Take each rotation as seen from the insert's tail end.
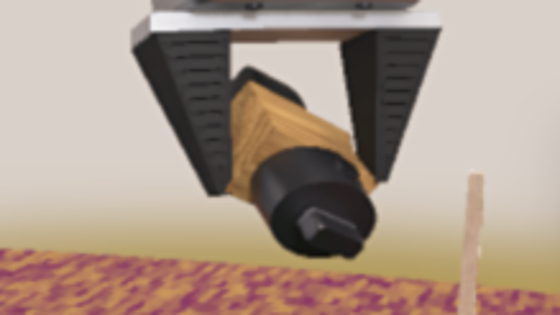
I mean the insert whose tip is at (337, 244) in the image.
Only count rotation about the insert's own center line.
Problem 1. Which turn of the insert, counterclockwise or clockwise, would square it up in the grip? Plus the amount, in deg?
clockwise, 30 deg
